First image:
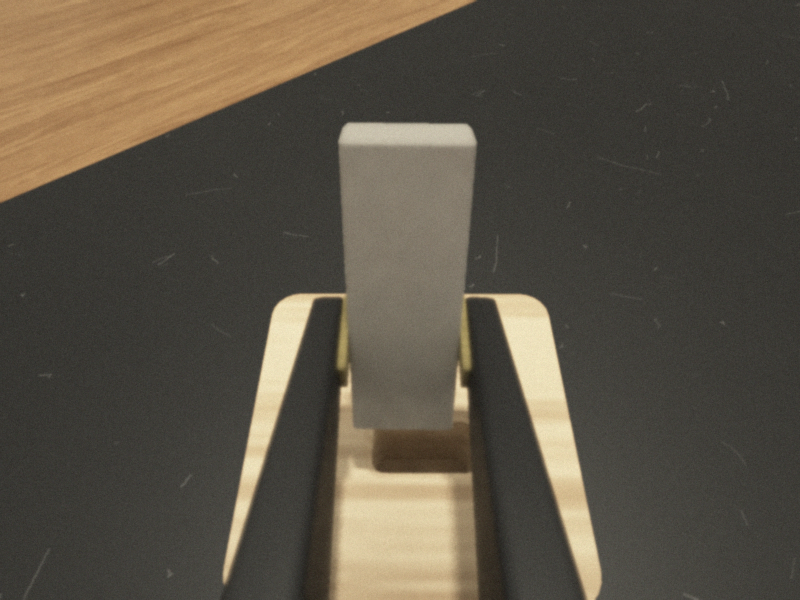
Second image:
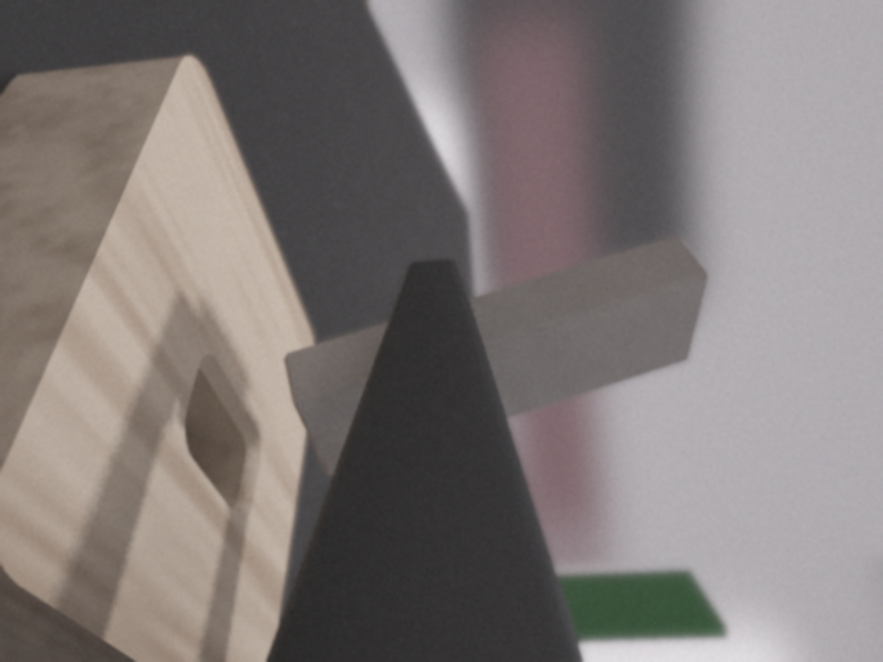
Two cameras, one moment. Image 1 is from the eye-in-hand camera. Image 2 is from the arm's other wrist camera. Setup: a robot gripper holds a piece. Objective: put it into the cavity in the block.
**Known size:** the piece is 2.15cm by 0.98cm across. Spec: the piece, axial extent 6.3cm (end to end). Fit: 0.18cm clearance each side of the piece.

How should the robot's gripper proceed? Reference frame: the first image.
Swing the piece's back end 17 degrees closer to the camera, pivoting on its leading end. Shift the piece 0.0051 m right. Then push it straight in.
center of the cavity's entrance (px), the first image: [424, 443]
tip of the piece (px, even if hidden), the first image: [402, 415]
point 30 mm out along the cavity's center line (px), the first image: [428, 376]
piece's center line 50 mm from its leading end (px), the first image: [406, 205]
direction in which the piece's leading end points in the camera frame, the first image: [-0.01, 0.84, 0.55]
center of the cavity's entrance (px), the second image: [227, 440]
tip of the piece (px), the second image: [305, 418]
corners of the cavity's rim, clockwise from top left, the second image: [207, 358], [259, 444], [245, 514], [187, 435]
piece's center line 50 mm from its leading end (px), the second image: [610, 322]
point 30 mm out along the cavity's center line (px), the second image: [414, 429]
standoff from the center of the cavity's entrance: 0.0141 m
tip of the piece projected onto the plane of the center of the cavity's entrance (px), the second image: [216, 423]
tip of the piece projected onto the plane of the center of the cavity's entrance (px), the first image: [402, 443]
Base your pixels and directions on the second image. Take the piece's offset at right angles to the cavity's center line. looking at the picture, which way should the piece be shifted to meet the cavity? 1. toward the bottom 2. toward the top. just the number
1
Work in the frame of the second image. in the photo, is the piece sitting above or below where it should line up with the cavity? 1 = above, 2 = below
1
